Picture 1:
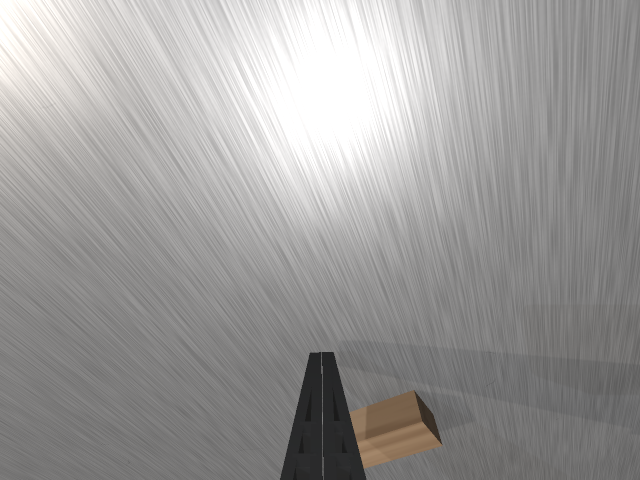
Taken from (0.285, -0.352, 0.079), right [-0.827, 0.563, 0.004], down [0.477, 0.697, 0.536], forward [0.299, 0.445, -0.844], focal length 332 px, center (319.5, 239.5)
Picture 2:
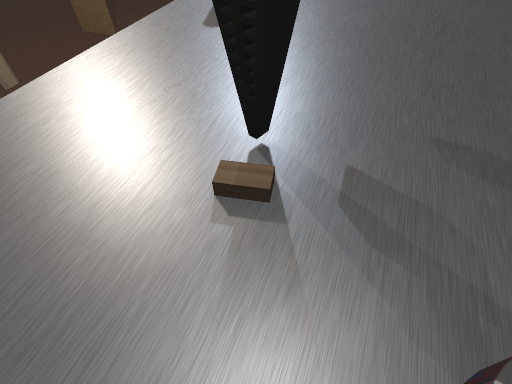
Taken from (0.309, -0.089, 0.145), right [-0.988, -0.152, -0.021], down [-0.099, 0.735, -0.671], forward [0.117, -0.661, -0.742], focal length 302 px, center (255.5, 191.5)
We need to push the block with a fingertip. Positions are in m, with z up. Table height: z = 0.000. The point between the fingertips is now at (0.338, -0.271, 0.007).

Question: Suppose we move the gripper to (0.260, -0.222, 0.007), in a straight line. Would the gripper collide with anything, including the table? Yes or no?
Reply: No
